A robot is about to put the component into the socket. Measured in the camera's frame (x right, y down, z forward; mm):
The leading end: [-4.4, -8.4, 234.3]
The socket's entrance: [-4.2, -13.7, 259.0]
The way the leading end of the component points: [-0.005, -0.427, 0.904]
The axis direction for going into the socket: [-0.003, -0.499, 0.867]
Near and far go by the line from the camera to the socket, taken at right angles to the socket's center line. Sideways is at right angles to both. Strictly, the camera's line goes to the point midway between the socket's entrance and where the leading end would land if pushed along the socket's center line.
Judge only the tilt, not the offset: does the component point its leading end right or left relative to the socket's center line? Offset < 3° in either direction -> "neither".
neither
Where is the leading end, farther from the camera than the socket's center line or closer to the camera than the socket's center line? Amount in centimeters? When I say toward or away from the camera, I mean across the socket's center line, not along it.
closer, 0.78 cm
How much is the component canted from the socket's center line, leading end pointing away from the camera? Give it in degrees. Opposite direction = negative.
5
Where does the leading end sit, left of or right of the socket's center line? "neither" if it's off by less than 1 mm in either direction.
neither
